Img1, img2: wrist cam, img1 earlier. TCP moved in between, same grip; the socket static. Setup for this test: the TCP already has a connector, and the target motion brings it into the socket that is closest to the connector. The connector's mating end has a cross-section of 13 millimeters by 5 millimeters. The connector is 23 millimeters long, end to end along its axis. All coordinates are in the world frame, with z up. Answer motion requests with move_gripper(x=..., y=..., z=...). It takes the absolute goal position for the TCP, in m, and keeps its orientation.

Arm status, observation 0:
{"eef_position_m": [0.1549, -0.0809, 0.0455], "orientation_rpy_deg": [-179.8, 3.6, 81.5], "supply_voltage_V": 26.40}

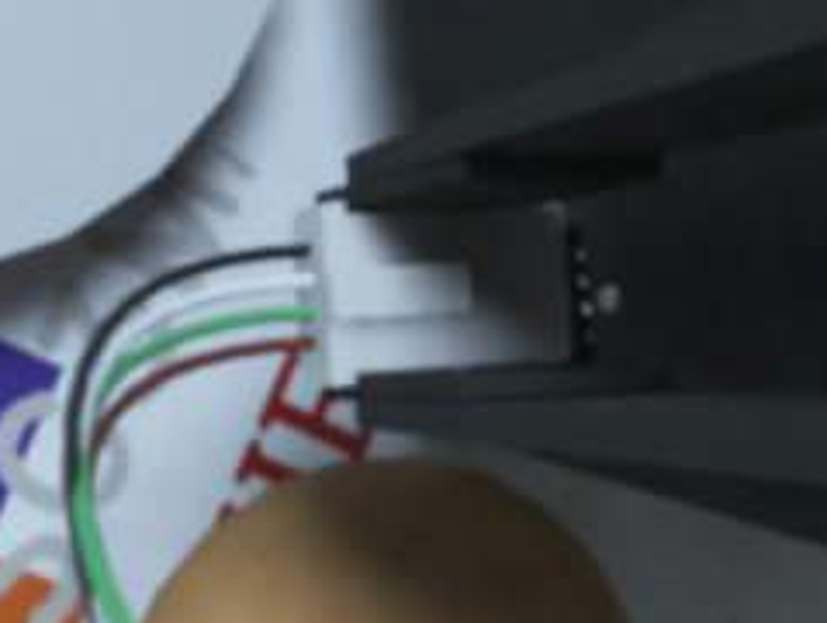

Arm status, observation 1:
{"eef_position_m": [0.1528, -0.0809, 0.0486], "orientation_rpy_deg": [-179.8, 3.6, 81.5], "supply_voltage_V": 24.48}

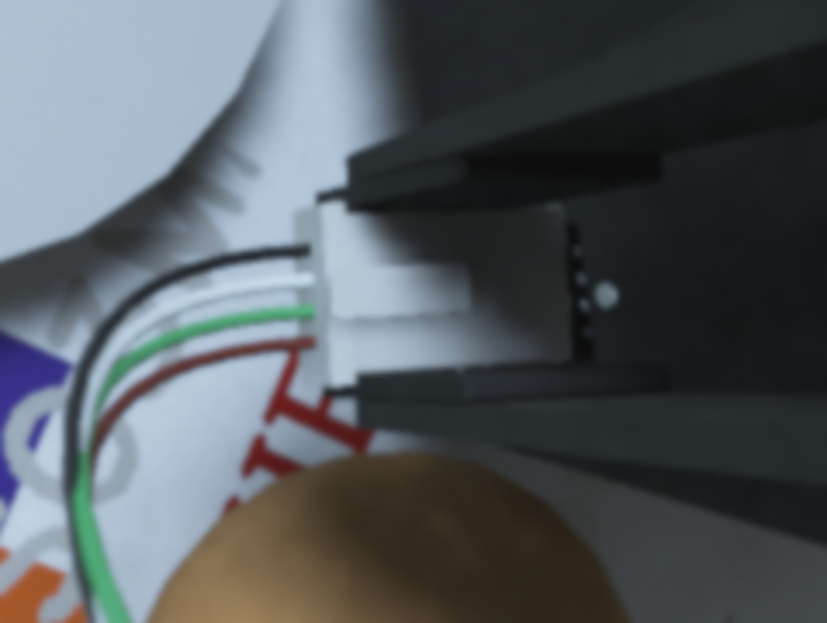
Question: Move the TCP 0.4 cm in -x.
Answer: move_gripper(x=0.1488, y=-0.0809, z=0.0486)
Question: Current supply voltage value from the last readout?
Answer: 24.48 V
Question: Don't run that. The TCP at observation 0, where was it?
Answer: [0.1549, -0.0809, 0.0455]
